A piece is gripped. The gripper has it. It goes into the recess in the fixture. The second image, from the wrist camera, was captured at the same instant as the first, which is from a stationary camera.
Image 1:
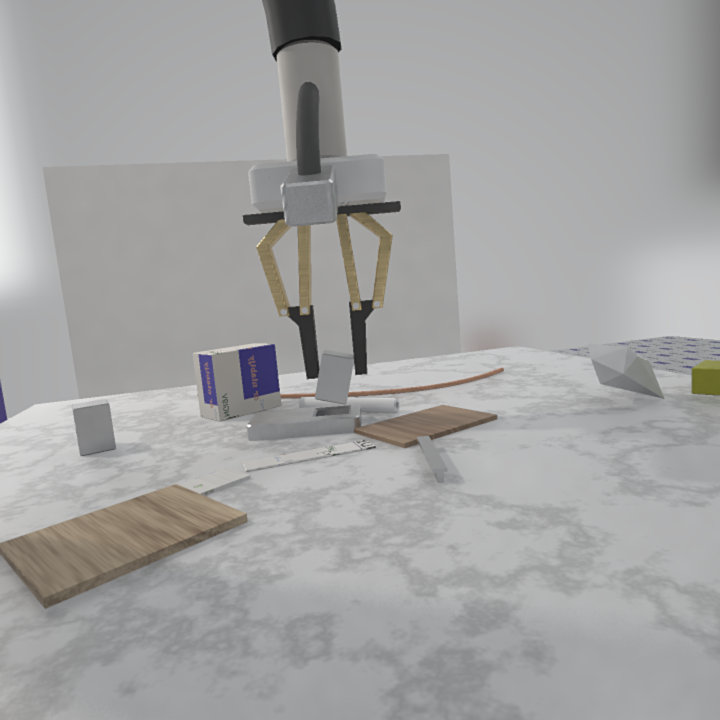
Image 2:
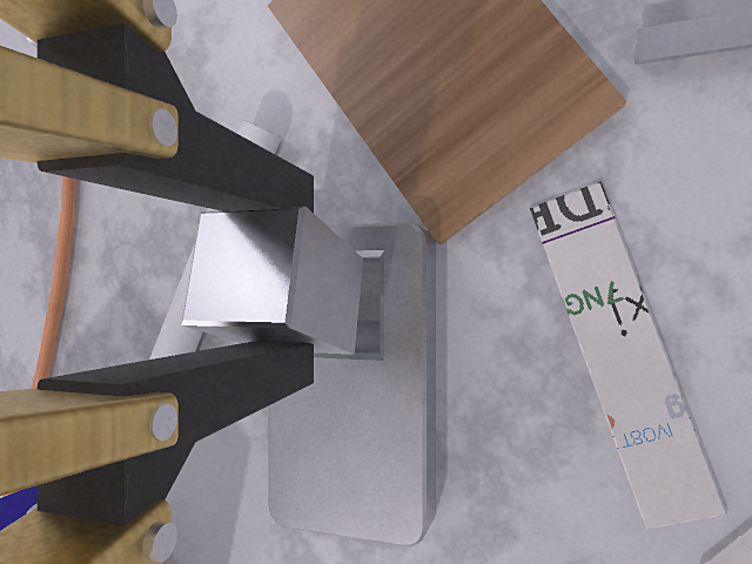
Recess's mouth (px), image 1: [332, 410]
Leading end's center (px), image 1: [331, 398]
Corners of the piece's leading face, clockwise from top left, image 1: [318, 393], [346, 398], [345, 404], [315, 399]
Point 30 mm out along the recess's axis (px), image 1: [328, 371]
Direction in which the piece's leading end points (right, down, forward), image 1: [-0.17, 0.98, 0.14]
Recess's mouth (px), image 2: [333, 304]
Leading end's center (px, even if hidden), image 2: [315, 305]
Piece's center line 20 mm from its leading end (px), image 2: [277, 284]
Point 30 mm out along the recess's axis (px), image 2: [276, 309]
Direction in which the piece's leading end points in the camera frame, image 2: [0.31, 0.26, 0.92]
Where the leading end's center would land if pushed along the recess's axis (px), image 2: [329, 304]
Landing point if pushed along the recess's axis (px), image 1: [332, 410]
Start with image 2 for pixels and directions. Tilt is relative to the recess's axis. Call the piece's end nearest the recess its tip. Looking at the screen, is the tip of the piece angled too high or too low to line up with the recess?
Too low
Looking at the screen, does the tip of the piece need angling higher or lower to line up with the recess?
Higher
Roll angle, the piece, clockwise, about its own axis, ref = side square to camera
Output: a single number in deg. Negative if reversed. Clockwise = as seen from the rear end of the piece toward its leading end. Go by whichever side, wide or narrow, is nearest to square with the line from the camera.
-25
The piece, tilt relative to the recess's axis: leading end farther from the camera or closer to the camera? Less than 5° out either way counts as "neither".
neither
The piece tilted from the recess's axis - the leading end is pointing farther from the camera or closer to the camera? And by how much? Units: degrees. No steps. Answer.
1° farther
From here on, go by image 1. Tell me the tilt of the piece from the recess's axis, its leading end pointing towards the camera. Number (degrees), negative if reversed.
-1
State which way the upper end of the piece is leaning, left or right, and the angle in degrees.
Right, 15 degrees
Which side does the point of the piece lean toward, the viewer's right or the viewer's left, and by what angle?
The viewer's left, 15°
